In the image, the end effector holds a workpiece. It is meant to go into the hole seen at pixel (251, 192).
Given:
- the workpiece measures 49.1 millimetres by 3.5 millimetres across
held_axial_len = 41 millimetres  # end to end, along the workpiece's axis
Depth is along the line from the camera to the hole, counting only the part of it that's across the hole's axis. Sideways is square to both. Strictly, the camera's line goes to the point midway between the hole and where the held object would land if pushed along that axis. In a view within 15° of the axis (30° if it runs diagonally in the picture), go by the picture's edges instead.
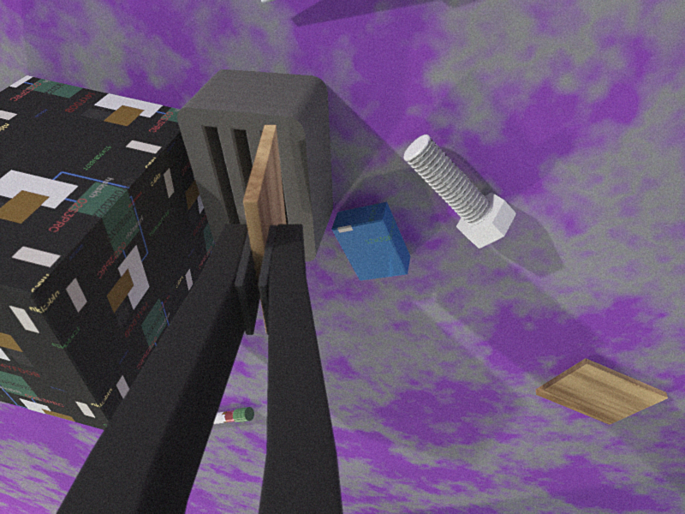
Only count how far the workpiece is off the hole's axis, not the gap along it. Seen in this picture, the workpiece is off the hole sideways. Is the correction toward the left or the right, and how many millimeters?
Toward the left, 8 mm
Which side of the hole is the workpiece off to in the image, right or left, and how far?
Right, 8 mm
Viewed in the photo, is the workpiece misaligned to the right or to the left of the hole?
Right
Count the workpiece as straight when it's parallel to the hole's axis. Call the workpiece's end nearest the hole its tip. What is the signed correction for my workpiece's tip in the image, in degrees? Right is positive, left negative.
9°
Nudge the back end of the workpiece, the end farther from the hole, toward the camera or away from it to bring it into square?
Away from it
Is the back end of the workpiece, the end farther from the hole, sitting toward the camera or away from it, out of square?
Toward the camera
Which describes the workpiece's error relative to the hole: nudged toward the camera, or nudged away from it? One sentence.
It's nudged toward the camera.
